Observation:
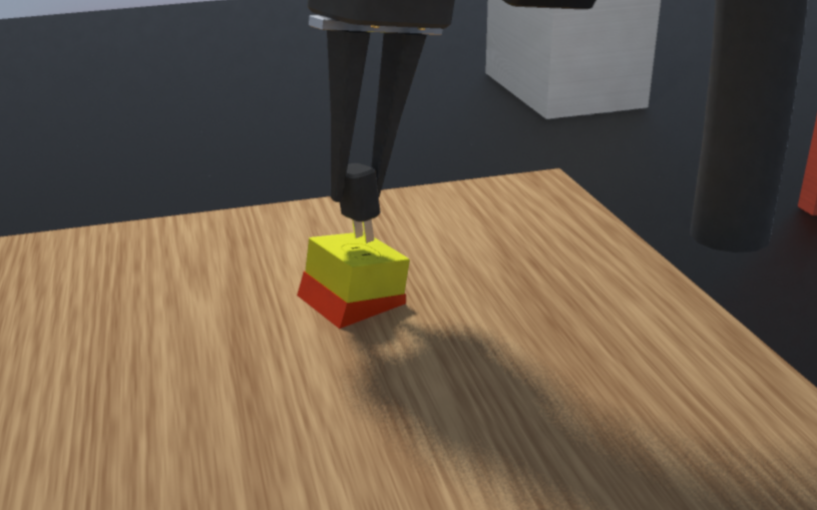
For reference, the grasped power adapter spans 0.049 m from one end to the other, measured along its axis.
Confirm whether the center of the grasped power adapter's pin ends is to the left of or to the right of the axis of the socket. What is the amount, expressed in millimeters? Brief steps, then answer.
Tip at [364, 239], socket at [360, 251]
Gap along the axis ≈ 8.3 mm
Pushed straight in, it lands at [362, 251]
Its miss has a component of 2.0 px to the right
Scale that way ≈ 1.51 px/mm
Offset = 2.0 / 1.51 = 1.3 mm
=> right, 1.3 mm
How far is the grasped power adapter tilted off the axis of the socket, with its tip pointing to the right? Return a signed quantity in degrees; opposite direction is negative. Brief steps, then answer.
Tip at [364, 239]
30 mm back along its center line: [358, 197]
If it were straight, that would be at [370, 196]
The difference has a component of 11.9 px to the left
At about 1.55 px/mm, that's 11.9 / 1.55 = 7.7 mm
Its rear end leans asin(7.7 / 30) = 15° that way, so its tip points to the right
=> 15
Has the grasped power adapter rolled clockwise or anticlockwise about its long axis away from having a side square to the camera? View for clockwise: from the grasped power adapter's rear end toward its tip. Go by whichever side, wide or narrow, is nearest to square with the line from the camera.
anticlockwise
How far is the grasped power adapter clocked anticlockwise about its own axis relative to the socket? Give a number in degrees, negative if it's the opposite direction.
0
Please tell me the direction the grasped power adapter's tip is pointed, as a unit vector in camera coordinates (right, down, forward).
[0.14, 0.91, 0.39]
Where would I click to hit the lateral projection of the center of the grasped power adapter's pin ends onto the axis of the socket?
[362, 239]
